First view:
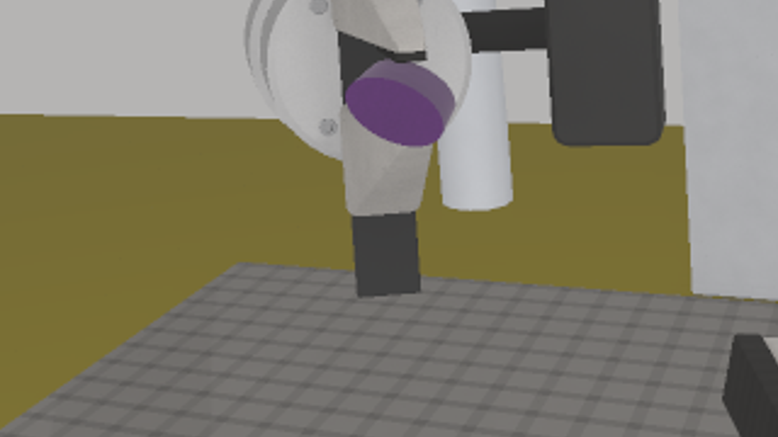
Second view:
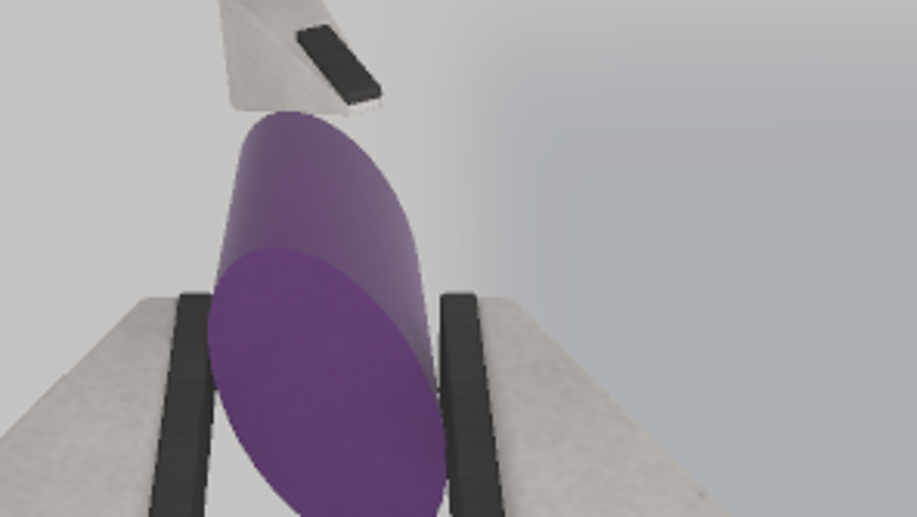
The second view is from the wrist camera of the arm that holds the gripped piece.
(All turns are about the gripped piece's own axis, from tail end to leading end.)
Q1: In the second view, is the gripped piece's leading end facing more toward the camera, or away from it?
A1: Away
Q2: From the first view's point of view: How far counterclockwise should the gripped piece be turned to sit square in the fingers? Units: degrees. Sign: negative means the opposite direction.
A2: 28
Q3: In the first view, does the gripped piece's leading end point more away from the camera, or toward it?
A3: Toward
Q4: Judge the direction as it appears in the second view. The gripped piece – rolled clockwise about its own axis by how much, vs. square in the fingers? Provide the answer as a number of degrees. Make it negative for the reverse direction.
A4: -28
